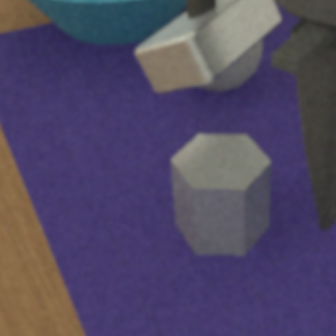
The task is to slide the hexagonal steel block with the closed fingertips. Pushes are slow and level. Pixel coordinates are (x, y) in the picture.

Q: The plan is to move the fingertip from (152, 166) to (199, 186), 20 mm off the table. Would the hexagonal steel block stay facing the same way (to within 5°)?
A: Yes.
